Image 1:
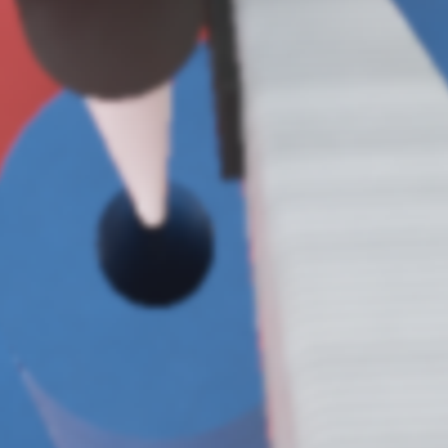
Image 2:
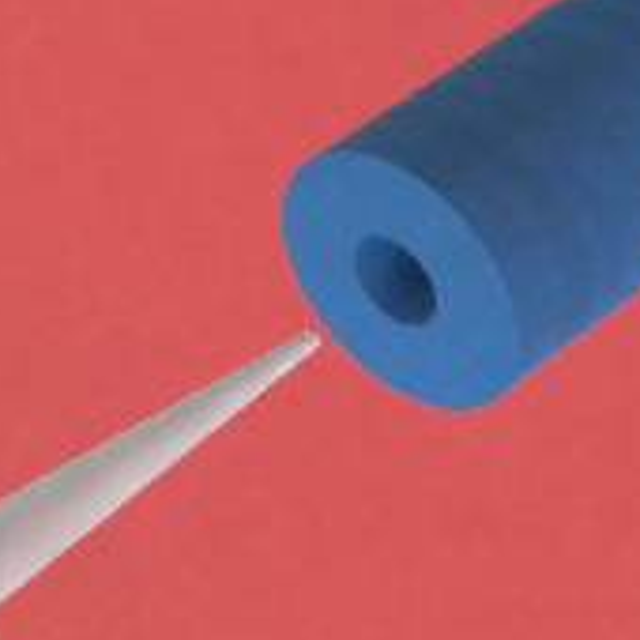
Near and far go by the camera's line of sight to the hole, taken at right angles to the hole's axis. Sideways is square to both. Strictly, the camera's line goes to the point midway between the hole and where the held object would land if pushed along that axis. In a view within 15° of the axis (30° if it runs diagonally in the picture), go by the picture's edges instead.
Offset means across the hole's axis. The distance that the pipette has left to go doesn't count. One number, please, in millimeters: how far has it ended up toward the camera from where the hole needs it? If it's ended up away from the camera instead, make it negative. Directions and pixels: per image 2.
+0.8 mm
